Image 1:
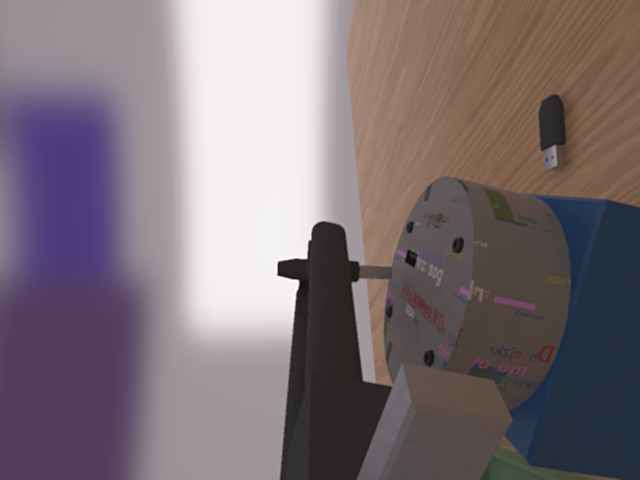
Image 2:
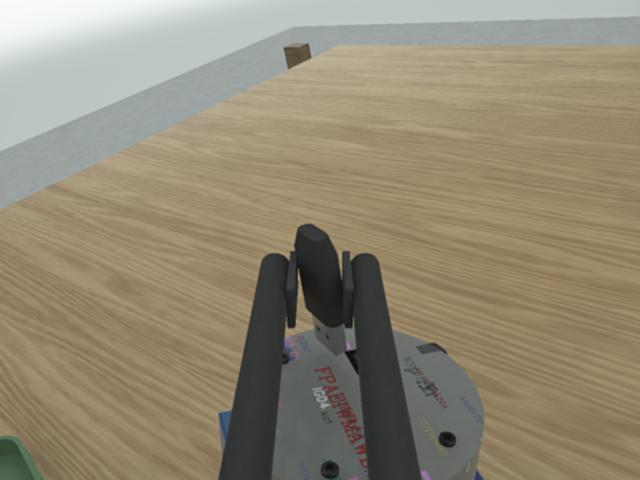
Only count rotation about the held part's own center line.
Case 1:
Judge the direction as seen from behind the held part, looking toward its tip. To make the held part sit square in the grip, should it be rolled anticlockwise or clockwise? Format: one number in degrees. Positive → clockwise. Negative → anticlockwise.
32
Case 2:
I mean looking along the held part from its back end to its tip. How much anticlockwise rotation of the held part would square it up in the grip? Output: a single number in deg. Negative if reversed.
-32
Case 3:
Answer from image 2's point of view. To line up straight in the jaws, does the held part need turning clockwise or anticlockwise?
Clockwise
